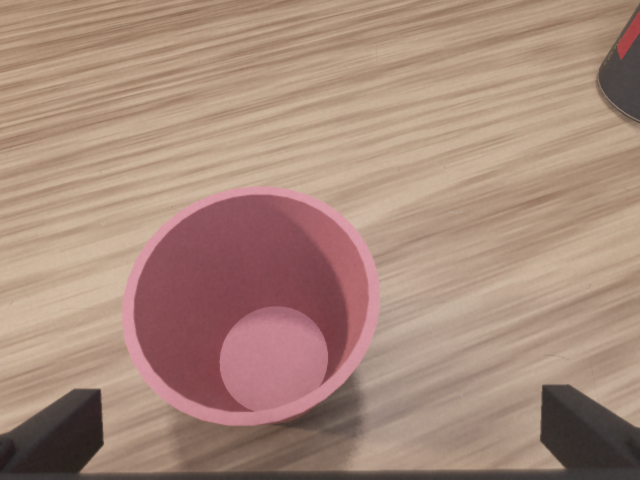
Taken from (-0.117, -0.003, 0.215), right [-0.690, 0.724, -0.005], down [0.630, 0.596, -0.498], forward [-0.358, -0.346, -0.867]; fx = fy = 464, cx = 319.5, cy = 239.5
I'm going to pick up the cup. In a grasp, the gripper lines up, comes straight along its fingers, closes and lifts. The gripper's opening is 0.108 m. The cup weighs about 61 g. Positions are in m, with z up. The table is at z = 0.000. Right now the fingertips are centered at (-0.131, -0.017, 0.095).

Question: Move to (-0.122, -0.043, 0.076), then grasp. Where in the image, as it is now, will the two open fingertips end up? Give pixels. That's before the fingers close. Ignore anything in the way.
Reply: (51, 386) and (420, 383)

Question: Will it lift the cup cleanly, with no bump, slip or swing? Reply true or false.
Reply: false

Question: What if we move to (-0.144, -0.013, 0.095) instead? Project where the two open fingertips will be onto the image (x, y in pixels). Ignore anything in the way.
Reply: (155, 386) and (581, 383)

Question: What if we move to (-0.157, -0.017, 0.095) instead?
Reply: (187, 341) and (592, 337)

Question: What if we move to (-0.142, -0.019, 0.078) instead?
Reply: (156, 390) and (533, 387)
